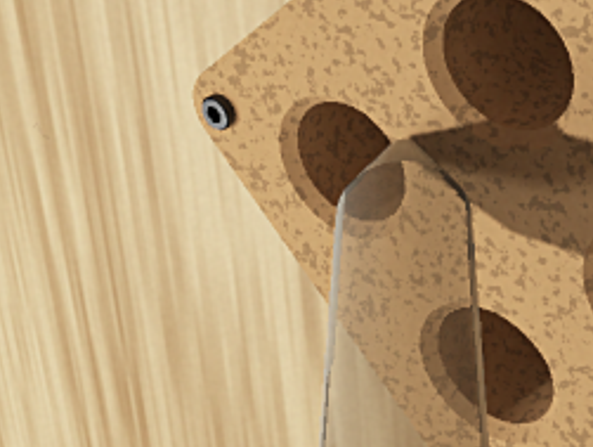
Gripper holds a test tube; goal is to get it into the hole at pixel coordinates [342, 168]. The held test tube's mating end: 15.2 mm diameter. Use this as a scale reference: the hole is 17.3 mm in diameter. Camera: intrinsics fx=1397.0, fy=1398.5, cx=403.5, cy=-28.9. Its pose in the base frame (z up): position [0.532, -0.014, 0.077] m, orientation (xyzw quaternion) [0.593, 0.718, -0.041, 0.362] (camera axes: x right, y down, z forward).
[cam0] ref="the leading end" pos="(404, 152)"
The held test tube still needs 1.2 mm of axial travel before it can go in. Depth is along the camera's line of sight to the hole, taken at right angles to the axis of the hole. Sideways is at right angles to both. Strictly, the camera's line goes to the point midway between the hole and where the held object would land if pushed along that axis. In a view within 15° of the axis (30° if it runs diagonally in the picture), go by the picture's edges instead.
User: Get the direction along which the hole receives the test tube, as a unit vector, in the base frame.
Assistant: [0.00, 0.00, -1.00]

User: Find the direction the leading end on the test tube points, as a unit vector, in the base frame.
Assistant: [0.05, -0.57, -0.82]

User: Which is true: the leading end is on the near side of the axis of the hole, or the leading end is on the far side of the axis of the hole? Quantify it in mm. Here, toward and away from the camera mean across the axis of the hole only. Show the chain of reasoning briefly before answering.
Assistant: Leading end at (404, 152), hole at (342, 168)
Gap along the axis ≈ 1.2 mm
Pushed straight in, it lands at (409, 147)
Its miss has a component of 66.0 px to the near side
Scale that way ≈ 5.4 px/mm
Offset = 66.0 / 5.4 = 12.2 mm
Answer: 12.2 mm to the near side

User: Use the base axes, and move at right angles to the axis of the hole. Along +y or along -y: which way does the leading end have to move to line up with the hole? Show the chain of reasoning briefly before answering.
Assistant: Move toward the bottom of the picture ≈ -3.2 mm, along [0.62, 0.78, 0.00]
Move to the far side ≈ 12.2 mm, along [0.78, -0.62, 0.00]
y: -3.2 × 0.78 + 12.2 × -0.62 = -10.1 mm
Answer: -y

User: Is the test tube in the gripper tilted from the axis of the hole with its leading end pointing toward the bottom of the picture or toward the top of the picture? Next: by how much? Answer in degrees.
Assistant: 24° up

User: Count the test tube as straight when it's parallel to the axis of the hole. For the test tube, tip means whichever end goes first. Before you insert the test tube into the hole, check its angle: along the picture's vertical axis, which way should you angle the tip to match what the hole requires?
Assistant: Down

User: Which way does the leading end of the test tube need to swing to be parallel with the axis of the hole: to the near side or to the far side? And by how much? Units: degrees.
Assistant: 25° to the near side

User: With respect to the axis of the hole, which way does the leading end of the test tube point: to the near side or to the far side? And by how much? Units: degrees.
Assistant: 25° to the far side

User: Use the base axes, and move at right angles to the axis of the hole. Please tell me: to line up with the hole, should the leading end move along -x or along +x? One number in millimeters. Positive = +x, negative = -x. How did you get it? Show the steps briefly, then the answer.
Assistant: Move toward the bottom of the picture ≈ -3.2 mm, along [0.62, 0.78, 0.00]
Move to the far side ≈ 12.2 mm, along [0.78, -0.62, 0.00]
x: -3.2 × 0.62 + 12.2 × 0.78 = 7.5 mm
Answer: 7.5

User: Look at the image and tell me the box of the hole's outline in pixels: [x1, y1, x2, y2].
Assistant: [289, 107, 397, 228]

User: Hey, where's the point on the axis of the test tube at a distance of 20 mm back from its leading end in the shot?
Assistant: (404, 253)

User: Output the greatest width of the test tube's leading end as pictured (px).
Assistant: 32

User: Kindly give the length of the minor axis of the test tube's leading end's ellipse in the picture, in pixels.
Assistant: 27

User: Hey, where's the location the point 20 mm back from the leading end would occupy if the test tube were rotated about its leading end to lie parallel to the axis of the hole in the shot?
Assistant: (300, 237)
